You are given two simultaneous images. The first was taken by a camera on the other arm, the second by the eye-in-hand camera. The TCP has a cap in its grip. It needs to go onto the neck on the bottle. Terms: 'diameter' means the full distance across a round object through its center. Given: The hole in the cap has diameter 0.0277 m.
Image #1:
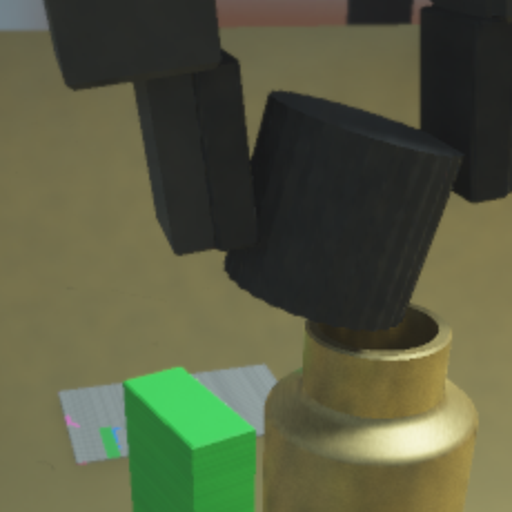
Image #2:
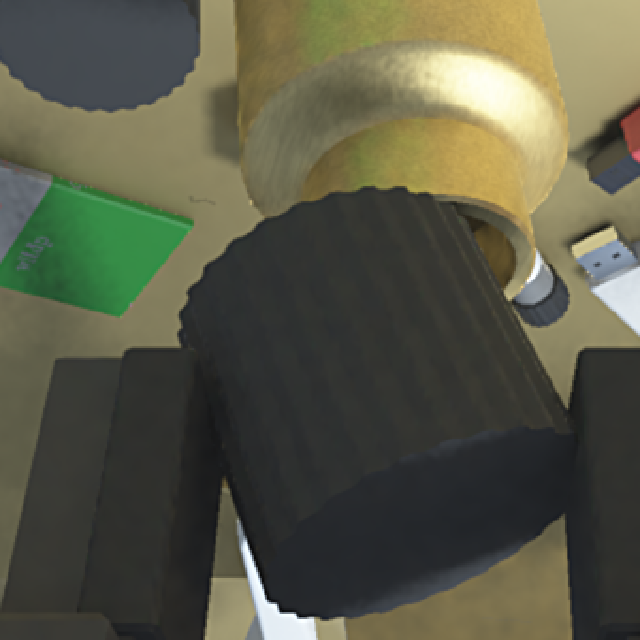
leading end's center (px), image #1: (313, 289)
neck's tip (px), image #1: (378, 324)
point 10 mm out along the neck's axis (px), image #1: (383, 271)
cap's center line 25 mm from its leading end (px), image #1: (358, 148)
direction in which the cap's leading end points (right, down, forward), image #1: [-0.27, 0.84, 0.46]
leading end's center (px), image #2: (329, 294)
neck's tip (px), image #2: (423, 273)
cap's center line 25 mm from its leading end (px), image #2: (415, 492)
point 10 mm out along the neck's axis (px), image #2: (433, 346)
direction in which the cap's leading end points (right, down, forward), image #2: [-0.37, -0.75, 0.55]
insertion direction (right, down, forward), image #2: [-0.12, -0.79, 0.60]
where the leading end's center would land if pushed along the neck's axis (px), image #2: (326, 254)
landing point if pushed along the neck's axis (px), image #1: (312, 318)

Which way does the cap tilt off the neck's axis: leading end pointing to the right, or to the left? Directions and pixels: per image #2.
left

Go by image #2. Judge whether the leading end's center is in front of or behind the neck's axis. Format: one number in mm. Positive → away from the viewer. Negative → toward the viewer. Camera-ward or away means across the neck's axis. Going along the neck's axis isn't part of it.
-6

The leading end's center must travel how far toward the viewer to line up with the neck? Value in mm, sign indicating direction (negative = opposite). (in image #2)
-6

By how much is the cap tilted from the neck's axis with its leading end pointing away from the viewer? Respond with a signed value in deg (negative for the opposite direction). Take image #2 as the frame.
-1

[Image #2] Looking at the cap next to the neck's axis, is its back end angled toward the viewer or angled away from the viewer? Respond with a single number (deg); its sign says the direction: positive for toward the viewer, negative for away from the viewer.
-1

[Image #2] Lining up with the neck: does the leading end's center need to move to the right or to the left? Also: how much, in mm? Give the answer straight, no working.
right, 11 mm

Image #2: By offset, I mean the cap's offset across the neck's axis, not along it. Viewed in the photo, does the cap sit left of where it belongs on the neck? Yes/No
Yes

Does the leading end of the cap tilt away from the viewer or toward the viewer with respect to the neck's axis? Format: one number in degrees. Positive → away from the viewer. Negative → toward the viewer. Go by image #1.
-5

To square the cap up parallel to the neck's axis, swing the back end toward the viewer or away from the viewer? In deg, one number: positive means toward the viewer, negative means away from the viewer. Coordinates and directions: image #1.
5
